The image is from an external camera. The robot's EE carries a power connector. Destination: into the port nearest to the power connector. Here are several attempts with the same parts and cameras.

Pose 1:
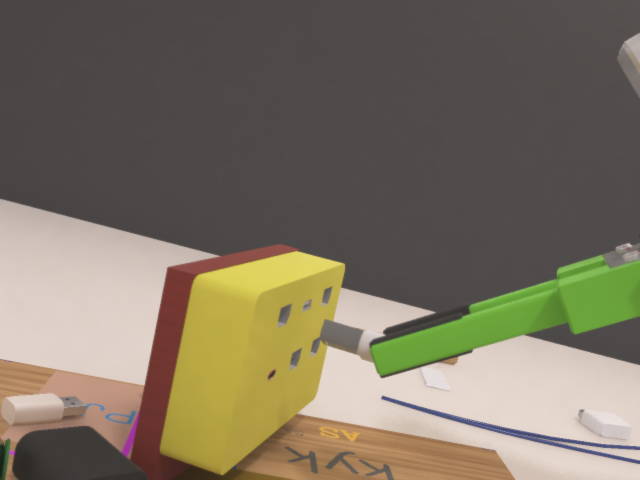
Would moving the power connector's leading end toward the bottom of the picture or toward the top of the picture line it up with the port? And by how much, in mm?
2.1 mm up
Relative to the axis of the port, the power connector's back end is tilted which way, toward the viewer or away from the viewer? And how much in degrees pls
2 degrees toward
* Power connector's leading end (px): (324, 332)
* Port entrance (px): (284, 315)
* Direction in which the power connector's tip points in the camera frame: [-0.92, -0.25, 0.30]

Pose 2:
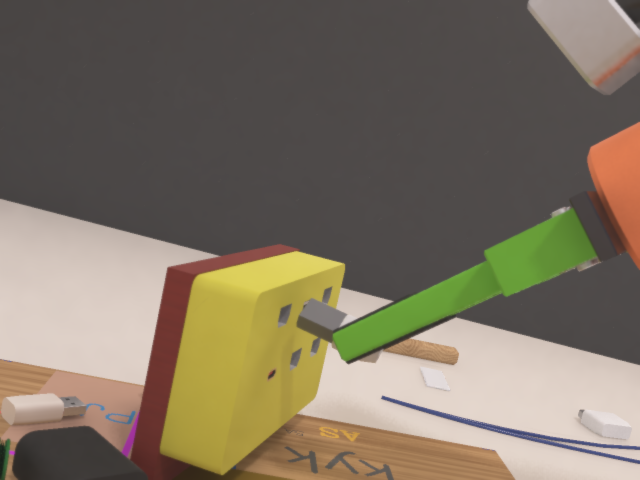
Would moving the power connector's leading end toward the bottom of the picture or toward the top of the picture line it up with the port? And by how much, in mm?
3.1 mm down
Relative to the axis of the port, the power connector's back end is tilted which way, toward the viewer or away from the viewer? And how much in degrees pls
6 degrees away
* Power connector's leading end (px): (302, 313)
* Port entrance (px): (284, 315)
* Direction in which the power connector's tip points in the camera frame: [-0.90, -0.40, 0.18]
